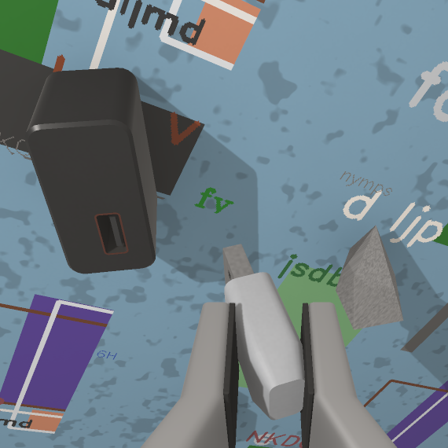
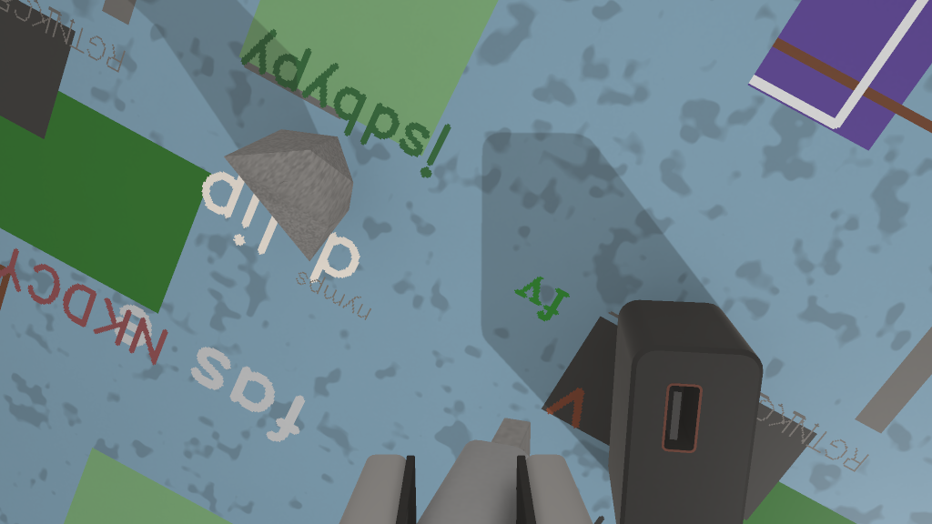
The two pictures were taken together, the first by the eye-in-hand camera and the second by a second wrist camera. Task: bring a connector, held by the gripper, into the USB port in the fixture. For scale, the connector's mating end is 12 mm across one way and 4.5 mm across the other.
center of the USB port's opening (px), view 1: (112, 234)
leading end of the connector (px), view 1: (233, 263)
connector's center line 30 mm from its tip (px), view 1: (274, 369)
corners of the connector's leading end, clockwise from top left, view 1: (222, 247), (241, 242), (243, 279), (225, 283)
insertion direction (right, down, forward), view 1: [-0.14, -0.65, 0.75]
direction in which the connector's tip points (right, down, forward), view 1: [-0.32, -0.62, 0.71]
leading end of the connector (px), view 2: (516, 452)
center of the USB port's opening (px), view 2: (681, 418)
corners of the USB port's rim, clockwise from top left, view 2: (669, 385), (700, 387), (693, 450), (663, 448)
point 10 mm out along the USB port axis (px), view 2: (693, 448)
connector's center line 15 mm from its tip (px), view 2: (491, 507)
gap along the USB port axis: 14.6 mm
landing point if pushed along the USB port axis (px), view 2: (521, 409)
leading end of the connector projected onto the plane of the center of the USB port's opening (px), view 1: (227, 222)

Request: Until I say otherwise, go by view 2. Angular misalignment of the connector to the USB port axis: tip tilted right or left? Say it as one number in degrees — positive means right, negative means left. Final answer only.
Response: 10

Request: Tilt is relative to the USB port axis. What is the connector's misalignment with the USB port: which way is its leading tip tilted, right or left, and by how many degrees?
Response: Right, 10 degrees

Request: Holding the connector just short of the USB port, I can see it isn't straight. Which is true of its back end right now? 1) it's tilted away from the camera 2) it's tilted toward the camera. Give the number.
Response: 2

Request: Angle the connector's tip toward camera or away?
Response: toward

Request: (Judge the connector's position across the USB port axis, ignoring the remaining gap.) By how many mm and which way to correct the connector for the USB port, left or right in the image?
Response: 28.4 mm right

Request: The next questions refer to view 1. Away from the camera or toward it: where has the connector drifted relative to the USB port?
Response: Toward it
